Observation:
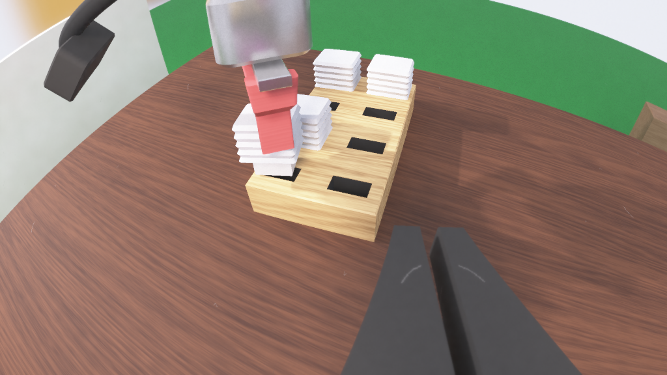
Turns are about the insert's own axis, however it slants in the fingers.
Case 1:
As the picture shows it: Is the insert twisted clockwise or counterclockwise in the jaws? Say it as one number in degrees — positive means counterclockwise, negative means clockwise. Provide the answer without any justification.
-23.9
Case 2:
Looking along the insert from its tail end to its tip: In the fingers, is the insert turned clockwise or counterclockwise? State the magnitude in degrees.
23.9° clockwise
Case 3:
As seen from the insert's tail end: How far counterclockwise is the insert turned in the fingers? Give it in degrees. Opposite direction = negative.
-23.9
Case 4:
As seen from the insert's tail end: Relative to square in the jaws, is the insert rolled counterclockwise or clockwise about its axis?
Clockwise
